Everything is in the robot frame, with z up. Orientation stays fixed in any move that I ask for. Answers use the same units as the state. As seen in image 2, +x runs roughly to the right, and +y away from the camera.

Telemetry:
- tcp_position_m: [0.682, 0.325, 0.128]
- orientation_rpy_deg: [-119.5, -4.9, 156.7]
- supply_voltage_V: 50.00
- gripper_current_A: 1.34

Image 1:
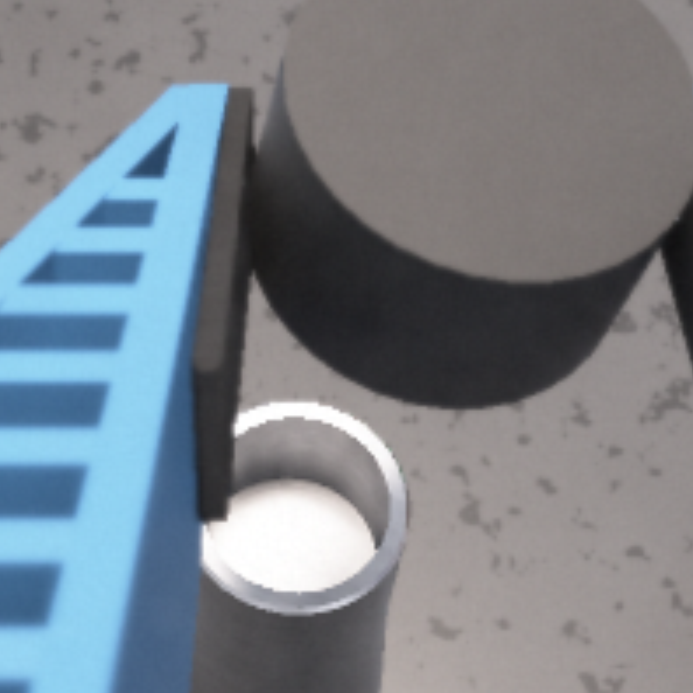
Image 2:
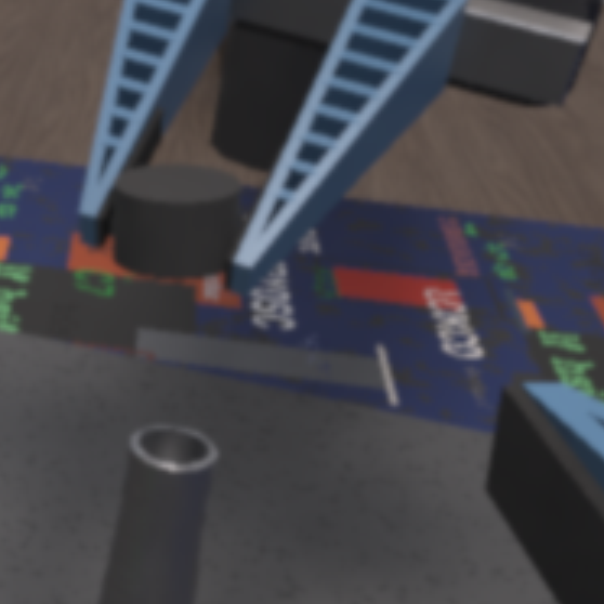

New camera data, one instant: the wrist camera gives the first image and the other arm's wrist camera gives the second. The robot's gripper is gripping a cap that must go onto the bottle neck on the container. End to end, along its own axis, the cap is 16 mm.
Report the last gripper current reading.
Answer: 1.34 A
